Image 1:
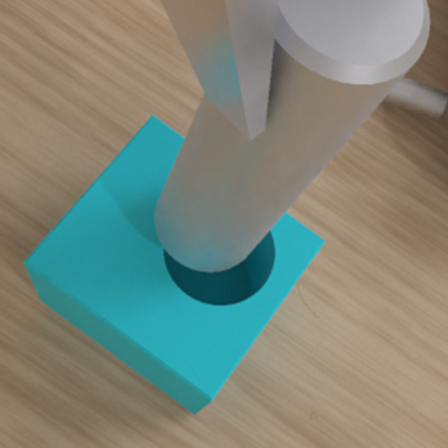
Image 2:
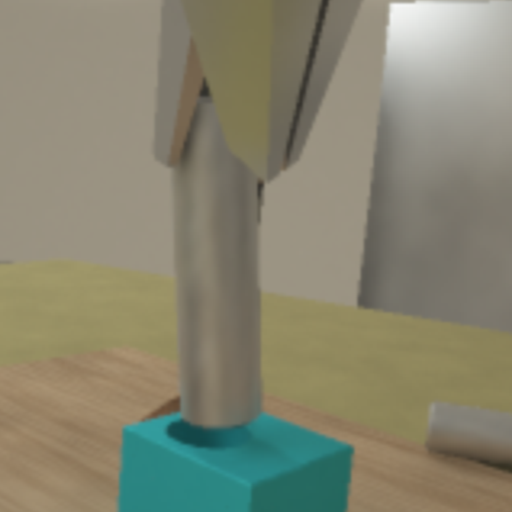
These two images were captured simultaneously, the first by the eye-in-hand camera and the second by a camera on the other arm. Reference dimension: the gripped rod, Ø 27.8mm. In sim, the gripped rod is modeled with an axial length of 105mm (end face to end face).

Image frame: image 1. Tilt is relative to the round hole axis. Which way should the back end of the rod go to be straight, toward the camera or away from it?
Toward the camera, by 4°.
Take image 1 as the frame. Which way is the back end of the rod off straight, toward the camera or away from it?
Away from the camera, by 4°.
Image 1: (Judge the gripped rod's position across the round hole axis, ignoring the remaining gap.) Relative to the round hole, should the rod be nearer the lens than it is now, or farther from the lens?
Nearer
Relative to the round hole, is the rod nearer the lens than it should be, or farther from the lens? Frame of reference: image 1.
Farther
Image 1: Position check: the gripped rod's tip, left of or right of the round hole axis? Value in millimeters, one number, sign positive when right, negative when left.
-6.1
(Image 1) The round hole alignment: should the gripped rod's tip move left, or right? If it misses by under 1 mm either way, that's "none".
Right
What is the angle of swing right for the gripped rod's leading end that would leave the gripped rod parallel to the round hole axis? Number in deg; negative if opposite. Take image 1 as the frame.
5
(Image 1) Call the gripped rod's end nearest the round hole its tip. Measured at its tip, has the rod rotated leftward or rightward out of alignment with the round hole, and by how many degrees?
Leftward, 5°
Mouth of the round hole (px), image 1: [220, 250]
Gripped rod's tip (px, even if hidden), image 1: [206, 223]
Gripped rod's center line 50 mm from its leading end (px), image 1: [254, 145]
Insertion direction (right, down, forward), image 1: [-0.19, 0.30, 0.93]
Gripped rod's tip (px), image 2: [221, 417]
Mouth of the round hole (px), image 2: [208, 432]
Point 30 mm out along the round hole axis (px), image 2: [215, 348]
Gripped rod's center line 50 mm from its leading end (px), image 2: [217, 272]
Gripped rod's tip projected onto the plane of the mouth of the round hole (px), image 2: [219, 438]
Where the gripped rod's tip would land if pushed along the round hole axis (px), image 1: [203, 231]
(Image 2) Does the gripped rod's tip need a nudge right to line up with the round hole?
No
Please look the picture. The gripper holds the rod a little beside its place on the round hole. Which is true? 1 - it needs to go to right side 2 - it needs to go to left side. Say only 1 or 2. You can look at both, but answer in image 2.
2
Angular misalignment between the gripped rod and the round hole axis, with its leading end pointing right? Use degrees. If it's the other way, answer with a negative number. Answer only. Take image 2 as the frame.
6
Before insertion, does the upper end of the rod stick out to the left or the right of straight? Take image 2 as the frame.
left
